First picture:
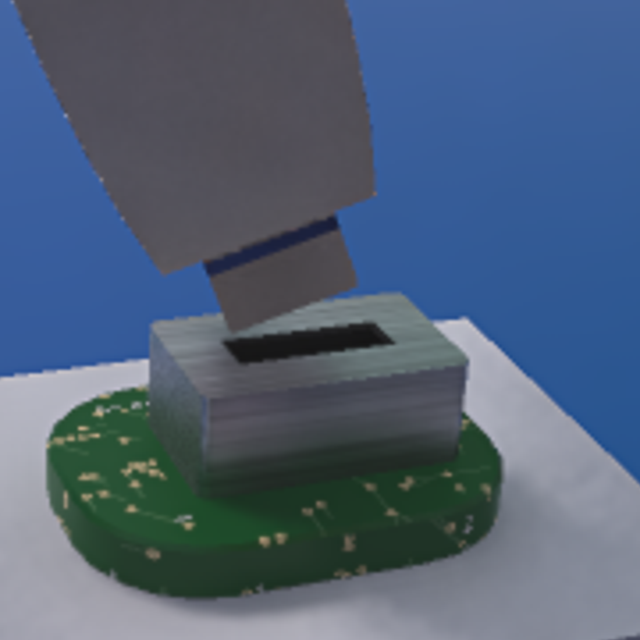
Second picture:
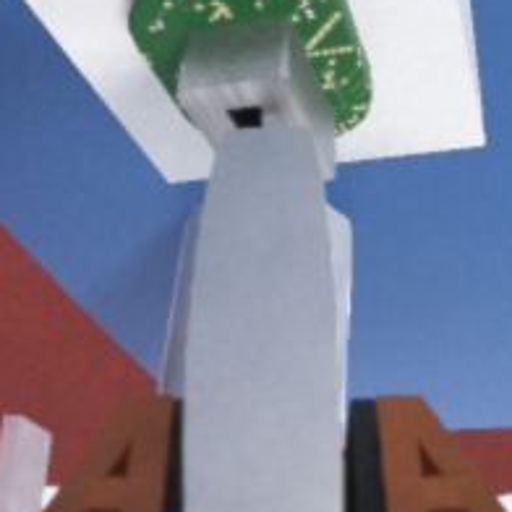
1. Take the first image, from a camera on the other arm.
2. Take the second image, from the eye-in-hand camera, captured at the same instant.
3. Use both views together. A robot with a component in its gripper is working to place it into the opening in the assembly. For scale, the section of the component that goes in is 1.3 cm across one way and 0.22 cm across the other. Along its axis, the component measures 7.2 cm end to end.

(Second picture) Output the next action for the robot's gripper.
Tilt the component's back end 22° further from the camera, pivoting on its leading end. Twist it 12° anticlockwise, as seen from its back end. Move the component 2.0 mm to the left and 1.5 mm further from the camera. Then slide it straight in.
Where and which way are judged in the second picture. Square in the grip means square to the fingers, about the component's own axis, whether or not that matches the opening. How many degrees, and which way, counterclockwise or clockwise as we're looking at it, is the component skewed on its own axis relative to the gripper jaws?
5 degrees counterclockwise
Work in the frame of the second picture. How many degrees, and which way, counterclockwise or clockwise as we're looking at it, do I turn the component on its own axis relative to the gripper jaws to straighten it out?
5 degrees clockwise
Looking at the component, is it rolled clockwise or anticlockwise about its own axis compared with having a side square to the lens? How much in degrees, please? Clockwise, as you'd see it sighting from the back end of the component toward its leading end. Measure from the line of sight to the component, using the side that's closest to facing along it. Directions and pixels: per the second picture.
5° anticlockwise
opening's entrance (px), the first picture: (308, 342)
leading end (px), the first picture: (293, 306)
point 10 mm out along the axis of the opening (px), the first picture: (316, 245)
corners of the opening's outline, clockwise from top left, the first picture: (227, 342), (371, 324), (388, 342), (242, 361)
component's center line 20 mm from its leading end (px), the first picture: (224, 115)
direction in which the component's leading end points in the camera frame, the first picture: [0.32, 0.85, 0.41]
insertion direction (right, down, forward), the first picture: [-0.05, 0.89, 0.46]
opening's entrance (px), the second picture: (260, 138)
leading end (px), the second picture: (274, 149)
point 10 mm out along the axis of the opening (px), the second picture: (256, 199)
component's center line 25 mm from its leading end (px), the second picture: (273, 272)
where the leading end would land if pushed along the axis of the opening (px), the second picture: (275, 133)
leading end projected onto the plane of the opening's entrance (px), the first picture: (291, 332)
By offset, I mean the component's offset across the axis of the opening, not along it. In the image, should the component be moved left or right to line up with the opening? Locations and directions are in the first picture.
Right
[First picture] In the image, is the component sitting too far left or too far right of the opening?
Left
